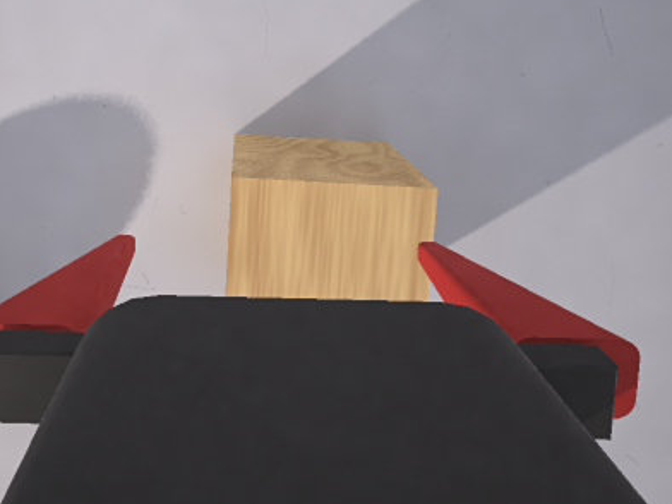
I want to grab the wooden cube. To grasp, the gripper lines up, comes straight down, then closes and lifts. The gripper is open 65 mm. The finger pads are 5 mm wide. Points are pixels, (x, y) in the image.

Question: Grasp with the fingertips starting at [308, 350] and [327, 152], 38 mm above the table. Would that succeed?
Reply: Yes.
